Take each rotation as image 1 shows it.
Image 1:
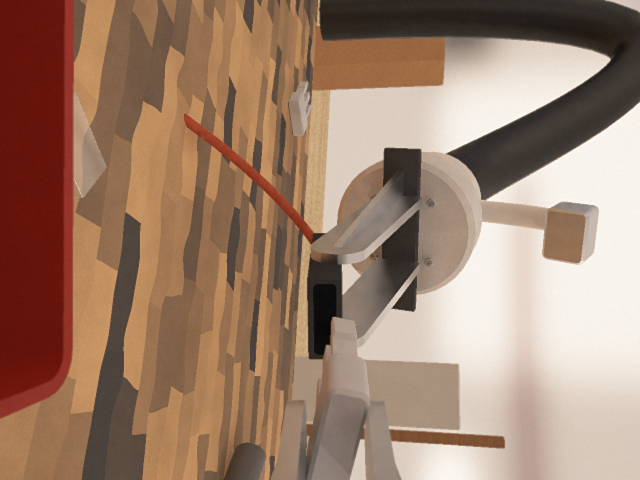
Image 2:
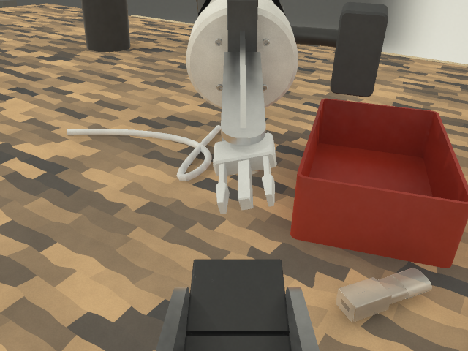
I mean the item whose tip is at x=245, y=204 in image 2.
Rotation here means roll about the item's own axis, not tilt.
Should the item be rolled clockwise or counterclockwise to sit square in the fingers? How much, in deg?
12° counterclockwise
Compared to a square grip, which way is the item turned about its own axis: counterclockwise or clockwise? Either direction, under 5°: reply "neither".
clockwise
